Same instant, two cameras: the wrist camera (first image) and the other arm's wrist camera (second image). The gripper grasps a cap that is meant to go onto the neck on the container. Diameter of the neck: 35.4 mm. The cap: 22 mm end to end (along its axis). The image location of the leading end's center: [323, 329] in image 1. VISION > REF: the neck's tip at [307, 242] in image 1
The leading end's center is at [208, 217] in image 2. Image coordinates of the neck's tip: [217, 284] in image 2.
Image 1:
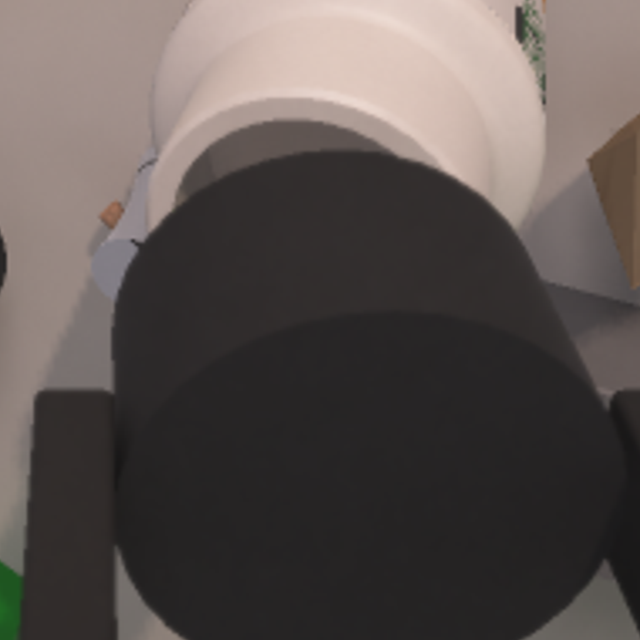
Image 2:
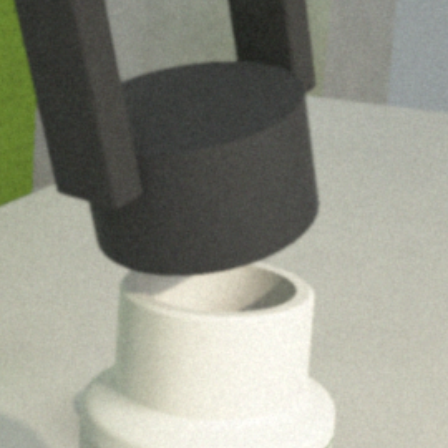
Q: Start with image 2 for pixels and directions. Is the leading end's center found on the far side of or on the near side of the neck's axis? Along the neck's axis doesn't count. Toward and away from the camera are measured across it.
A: Near side

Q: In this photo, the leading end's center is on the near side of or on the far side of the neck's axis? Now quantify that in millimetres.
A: 2.7 mm to the near side

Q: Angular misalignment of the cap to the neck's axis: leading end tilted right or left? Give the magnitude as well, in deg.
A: 12° right

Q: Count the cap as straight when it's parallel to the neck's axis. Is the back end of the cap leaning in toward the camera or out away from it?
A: toward

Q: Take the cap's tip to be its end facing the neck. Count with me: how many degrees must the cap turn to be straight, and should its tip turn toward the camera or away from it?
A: 13 degrees, toward the camera.

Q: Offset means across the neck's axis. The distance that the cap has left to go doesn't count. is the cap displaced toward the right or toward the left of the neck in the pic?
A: toward the left

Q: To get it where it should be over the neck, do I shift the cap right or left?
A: right

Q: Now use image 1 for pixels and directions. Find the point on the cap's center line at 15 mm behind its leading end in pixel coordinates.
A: [352, 447]

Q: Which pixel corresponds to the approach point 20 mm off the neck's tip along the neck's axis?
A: [270, 366]

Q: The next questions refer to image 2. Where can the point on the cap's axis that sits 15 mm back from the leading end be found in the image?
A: [195, 141]

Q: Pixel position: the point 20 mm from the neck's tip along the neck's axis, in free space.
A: [225, 177]

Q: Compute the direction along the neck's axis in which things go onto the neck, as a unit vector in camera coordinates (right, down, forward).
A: [-0.08, 0.98, 0.17]

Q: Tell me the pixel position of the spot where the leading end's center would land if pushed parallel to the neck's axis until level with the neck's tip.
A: [203, 288]

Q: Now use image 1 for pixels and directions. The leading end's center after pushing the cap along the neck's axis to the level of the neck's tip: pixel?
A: [342, 250]

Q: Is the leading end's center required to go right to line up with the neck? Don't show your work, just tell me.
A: No

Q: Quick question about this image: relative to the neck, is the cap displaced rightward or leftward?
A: It's displaced rightward.
